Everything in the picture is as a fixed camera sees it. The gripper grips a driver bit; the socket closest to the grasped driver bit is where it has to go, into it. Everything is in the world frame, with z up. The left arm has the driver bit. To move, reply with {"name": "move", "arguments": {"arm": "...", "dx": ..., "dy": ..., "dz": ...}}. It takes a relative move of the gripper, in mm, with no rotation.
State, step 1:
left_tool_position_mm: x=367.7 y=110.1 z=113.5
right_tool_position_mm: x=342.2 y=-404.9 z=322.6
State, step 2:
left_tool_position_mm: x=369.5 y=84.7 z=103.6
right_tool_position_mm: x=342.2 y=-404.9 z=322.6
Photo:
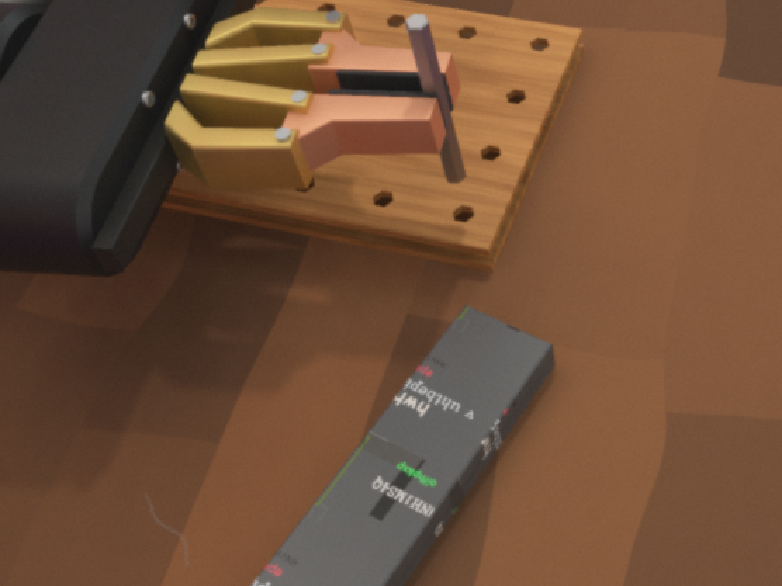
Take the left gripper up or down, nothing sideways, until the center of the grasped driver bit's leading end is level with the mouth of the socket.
{"name": "move", "arguments": {"arm": "left", "dx": 0.0, "dy": 0.0, "dz": -19.0}}
